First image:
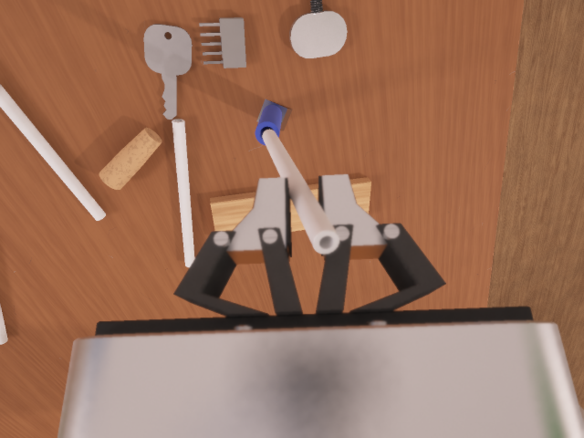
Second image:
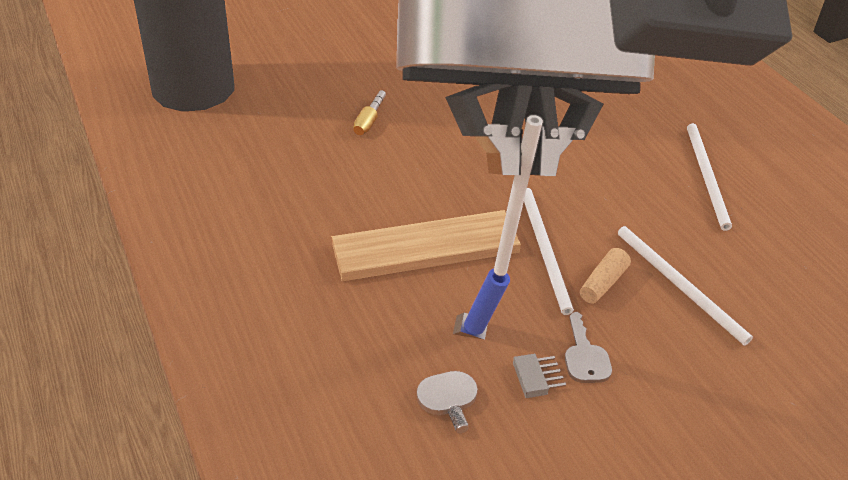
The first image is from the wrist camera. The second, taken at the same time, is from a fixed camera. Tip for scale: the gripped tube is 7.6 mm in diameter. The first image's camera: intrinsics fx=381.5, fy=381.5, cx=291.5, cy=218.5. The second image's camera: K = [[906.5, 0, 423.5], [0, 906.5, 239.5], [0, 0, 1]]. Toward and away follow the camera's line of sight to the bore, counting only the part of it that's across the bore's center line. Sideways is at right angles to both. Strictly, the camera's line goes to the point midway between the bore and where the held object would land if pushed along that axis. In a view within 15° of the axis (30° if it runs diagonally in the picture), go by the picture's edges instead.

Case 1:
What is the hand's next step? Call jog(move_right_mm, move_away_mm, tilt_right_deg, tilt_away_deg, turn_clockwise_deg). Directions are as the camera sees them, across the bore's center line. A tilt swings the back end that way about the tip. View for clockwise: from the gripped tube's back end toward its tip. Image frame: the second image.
jog(1.1, 1.2, 9, 7, 0)

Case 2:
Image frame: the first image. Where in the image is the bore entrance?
(267, 133)

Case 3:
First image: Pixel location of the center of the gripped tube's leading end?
(269, 136)

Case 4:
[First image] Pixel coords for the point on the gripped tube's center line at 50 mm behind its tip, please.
(285, 165)

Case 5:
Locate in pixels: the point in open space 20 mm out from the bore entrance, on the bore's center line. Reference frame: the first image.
(264, 144)

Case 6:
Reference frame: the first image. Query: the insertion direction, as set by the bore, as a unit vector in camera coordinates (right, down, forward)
[0.01, -0.46, 0.89]

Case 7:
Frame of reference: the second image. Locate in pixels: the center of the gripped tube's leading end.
(500, 270)

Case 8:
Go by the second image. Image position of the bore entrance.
(499, 277)

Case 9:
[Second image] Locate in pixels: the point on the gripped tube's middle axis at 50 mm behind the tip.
(513, 212)

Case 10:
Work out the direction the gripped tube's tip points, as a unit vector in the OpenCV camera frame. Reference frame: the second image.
[-0.08, 0.65, 0.76]

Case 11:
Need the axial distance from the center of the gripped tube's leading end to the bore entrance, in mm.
6.3 mm

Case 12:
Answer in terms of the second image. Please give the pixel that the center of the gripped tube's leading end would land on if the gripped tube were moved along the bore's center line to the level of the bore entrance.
(496, 277)

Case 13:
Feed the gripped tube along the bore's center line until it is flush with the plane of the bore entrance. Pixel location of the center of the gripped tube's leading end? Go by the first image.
(270, 133)
